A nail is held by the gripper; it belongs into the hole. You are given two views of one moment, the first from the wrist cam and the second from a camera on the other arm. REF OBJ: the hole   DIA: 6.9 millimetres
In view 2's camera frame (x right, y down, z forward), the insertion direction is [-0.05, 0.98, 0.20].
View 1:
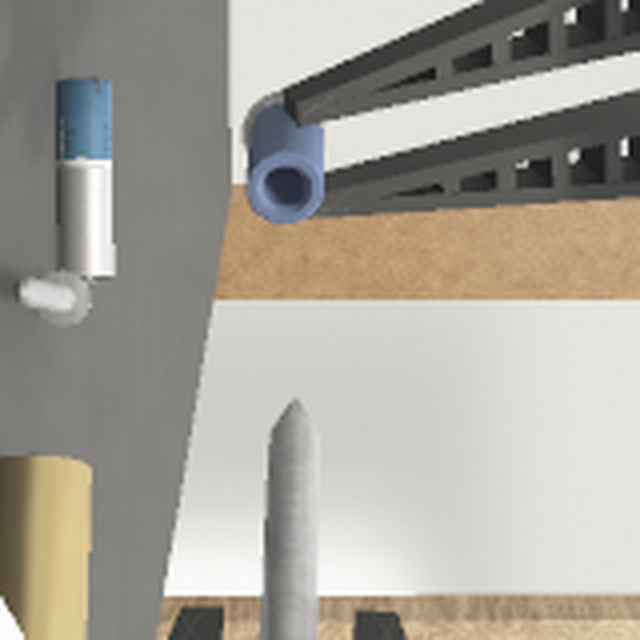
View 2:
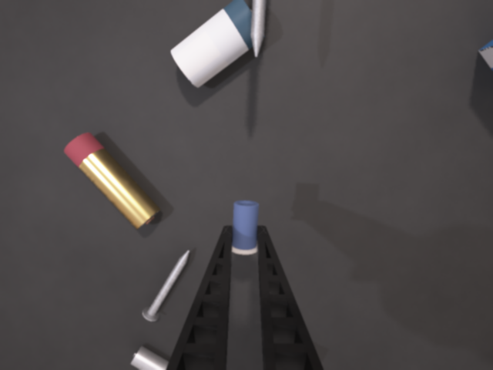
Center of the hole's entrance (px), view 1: (284, 189)
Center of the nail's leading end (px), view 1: (295, 400)
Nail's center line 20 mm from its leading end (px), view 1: (292, 490)
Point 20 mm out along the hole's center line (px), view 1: (281, 242)
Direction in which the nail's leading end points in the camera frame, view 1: [0.01, -0.51, 0.86]
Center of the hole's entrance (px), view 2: (246, 203)
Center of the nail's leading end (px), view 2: (256, 56)
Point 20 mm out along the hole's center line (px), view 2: (248, 163)
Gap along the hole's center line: 68.6 mm
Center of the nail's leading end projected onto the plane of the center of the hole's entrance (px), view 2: (248, 204)
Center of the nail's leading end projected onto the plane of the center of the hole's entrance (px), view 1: (301, 181)
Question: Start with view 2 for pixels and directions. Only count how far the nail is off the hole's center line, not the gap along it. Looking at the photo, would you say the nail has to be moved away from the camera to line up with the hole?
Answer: Yes
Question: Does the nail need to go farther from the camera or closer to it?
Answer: Farther from the camera, by 2.8 mm.
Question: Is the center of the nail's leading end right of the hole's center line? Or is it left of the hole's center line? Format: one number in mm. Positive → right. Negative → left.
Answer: 1.0
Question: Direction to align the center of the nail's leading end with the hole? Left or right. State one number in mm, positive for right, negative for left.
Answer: -1.0
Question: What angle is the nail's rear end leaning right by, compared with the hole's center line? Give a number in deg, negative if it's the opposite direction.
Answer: 0.0
